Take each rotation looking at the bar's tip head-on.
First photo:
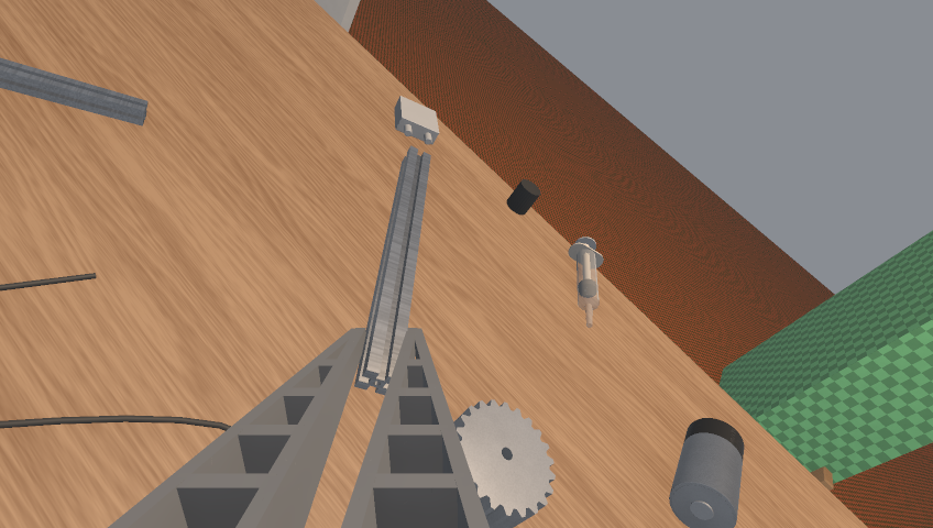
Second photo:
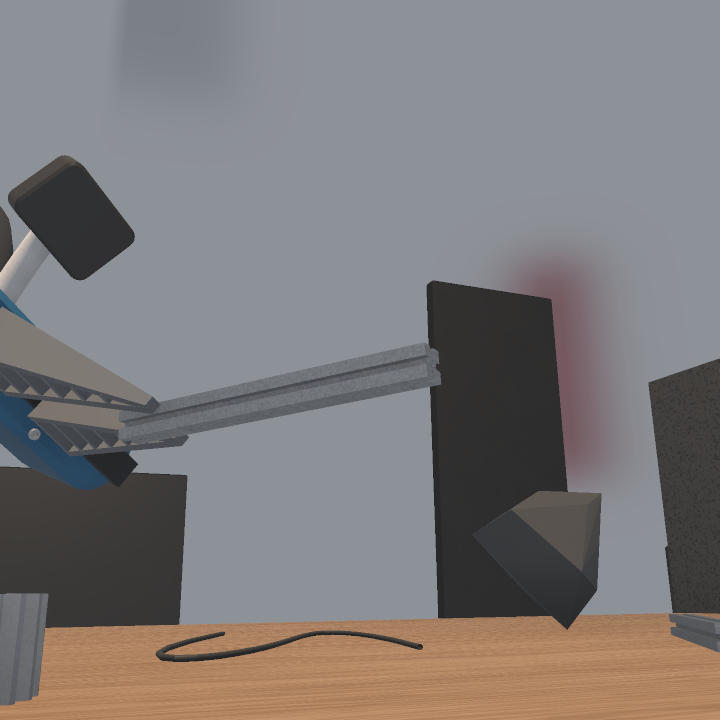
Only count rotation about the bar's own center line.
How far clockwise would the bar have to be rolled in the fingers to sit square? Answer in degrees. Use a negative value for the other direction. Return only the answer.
+30
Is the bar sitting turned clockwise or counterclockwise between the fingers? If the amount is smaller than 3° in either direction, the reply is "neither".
Counterclockwise
